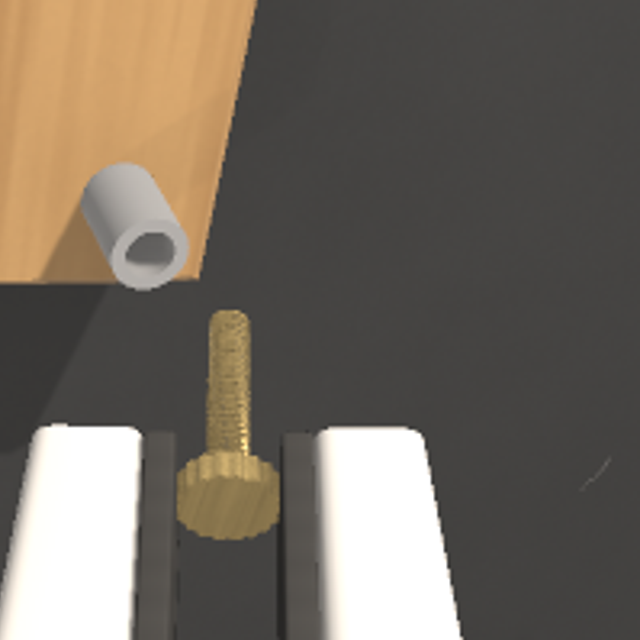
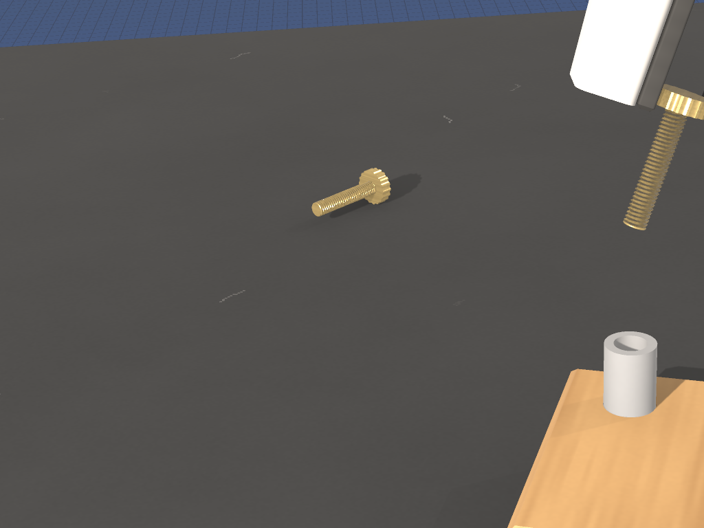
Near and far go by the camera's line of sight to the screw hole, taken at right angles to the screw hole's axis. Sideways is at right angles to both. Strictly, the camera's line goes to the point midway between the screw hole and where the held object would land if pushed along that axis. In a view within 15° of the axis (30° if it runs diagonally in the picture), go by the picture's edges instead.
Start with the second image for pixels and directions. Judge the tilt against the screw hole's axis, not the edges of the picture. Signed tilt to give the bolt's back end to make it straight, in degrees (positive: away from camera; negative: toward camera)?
-11°

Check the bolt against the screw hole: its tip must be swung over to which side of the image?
Right

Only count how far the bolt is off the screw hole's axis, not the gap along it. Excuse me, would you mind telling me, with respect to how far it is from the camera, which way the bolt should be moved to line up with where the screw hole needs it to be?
Farther from the camera

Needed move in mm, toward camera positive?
-6.6 mm
